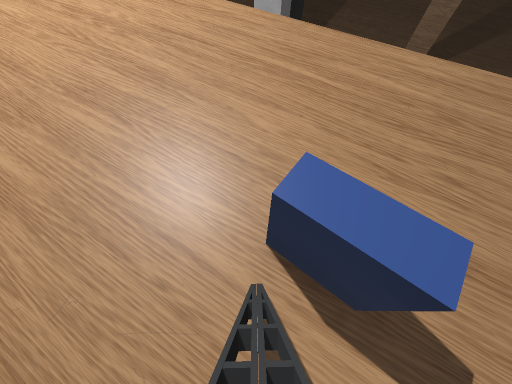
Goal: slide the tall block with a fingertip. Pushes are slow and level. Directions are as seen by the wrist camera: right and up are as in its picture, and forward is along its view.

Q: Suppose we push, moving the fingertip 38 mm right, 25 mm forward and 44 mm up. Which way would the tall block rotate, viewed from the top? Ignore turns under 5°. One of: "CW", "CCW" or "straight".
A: CW
